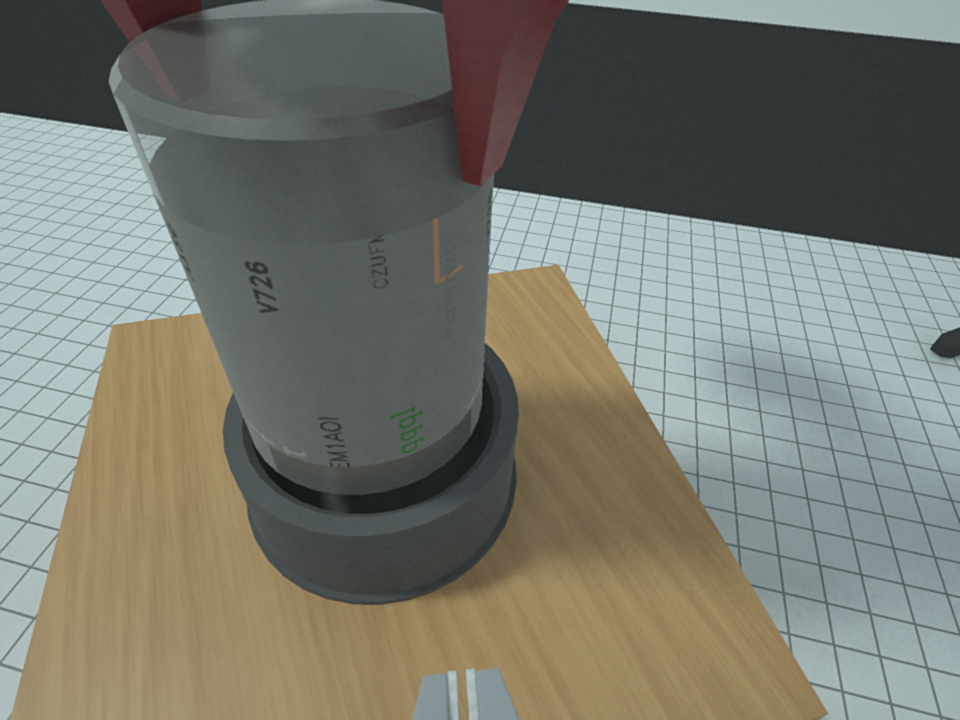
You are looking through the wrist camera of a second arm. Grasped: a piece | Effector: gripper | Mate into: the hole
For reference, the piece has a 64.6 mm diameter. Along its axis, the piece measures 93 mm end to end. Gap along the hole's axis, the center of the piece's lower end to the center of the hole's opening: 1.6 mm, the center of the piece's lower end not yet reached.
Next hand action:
Shift the piece 2 mm to the right. Then guide it straight in.
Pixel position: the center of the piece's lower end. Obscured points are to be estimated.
x=368, y=399
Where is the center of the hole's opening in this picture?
x=374, y=403
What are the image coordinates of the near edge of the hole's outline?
x=391, y=506
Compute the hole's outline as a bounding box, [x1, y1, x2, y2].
[250, 323, 493, 509]
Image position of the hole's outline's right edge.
x=490, y=384
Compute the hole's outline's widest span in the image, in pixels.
247
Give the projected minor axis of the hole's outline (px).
184
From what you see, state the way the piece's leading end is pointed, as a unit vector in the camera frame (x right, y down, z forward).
[-0.03, 0.70, 0.71]
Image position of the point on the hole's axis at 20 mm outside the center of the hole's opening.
x=367, y=353
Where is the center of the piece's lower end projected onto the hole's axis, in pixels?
x=374, y=399
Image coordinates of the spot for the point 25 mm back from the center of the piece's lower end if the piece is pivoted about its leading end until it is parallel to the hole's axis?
x=358, y=335
